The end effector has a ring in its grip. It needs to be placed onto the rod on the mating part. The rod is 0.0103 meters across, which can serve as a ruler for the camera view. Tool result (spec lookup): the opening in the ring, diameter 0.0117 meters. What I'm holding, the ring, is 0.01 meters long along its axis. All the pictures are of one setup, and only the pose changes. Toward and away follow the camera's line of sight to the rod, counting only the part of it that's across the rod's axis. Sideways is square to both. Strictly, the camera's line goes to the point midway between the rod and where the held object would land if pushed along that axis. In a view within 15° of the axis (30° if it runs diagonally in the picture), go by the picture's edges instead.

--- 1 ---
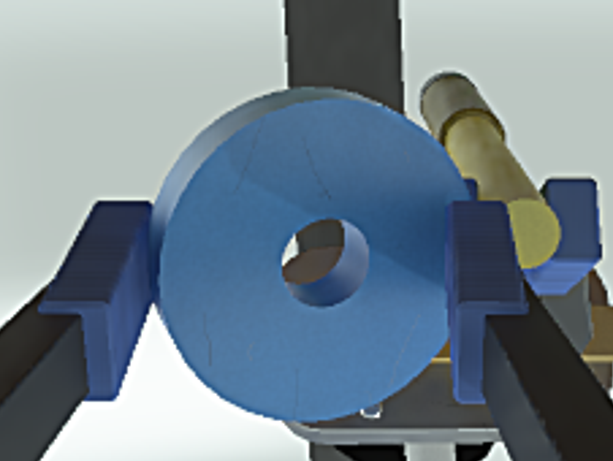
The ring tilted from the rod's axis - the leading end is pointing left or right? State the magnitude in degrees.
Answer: Left, 18°

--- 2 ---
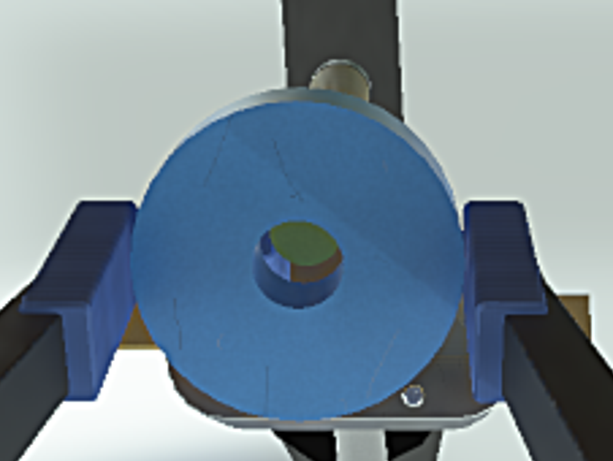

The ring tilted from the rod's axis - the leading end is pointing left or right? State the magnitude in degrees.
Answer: 0°

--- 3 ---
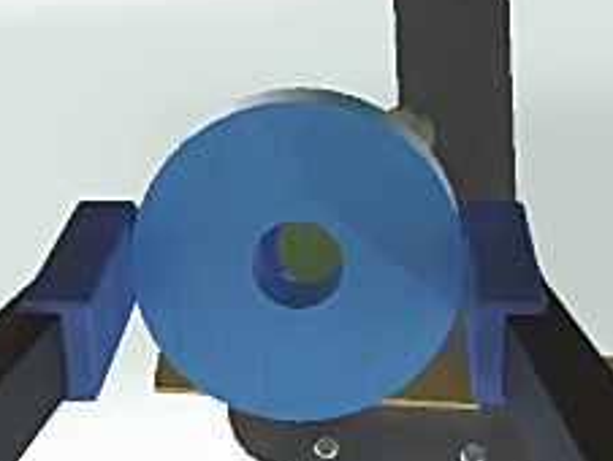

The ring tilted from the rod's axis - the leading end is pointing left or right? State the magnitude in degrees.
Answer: Left, 7°

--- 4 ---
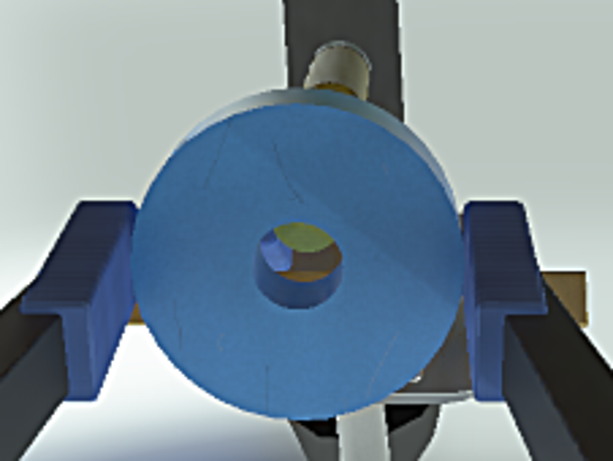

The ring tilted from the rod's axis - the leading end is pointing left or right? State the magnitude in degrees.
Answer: 0°

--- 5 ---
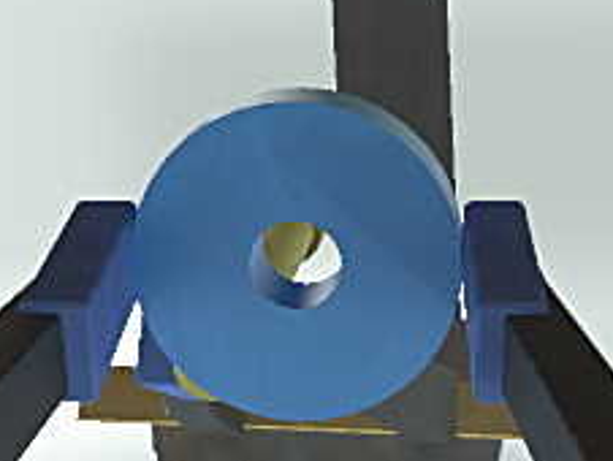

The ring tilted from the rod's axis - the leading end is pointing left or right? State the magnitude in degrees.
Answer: Left, 1°

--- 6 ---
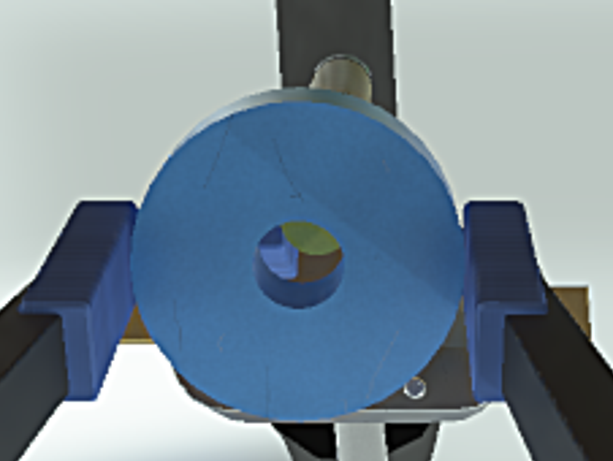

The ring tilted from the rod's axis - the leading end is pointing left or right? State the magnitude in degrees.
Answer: Left, 1°

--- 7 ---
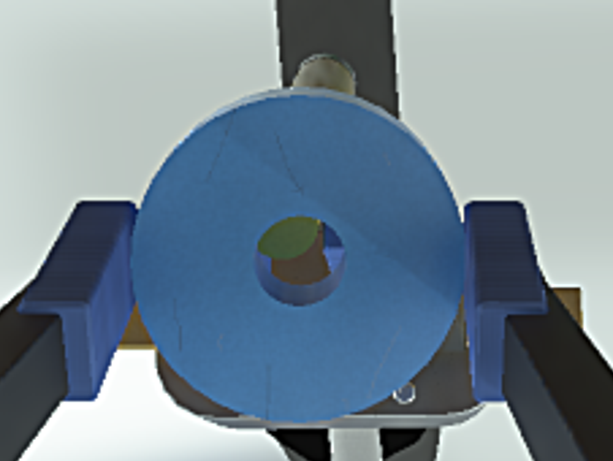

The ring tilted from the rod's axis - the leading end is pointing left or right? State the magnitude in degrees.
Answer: Left, 2°
